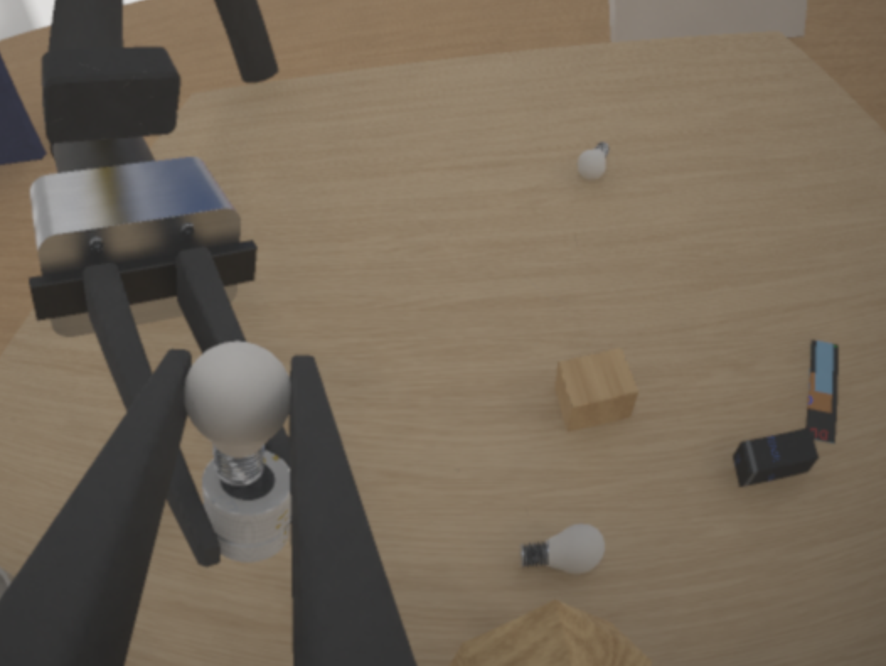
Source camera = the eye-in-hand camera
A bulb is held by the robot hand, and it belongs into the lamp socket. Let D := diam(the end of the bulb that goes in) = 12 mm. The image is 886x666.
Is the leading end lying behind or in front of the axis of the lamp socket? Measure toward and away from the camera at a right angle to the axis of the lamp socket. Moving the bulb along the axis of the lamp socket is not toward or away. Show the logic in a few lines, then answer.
Leading end at (238, 467), lamp socket at (247, 479)
Gap along the axis ≈ 3.3 mm
Pushed straight in, it lands at (239, 475)
Its miss has a component of 3.9 px away from the viewer
Scale that way ≈ 3.08 px/mm
Offset = 3.9 / 3.08 = 1.3 mm
=> Behind
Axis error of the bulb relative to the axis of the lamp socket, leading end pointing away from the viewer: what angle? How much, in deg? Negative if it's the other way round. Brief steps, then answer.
If it were straight, the bulb would be seen about 40° from end-on
It's seen about 37° from end-on
Its tail end leans 40 - 37 = 3° toward the viewer, so its leading end points away from the viewer
=> 3
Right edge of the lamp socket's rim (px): (275, 478)
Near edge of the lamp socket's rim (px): (247, 500)
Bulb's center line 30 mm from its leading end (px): (238, 381)
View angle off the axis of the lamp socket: 39°
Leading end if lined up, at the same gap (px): (247, 471)
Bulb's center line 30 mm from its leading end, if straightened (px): (237, 375)
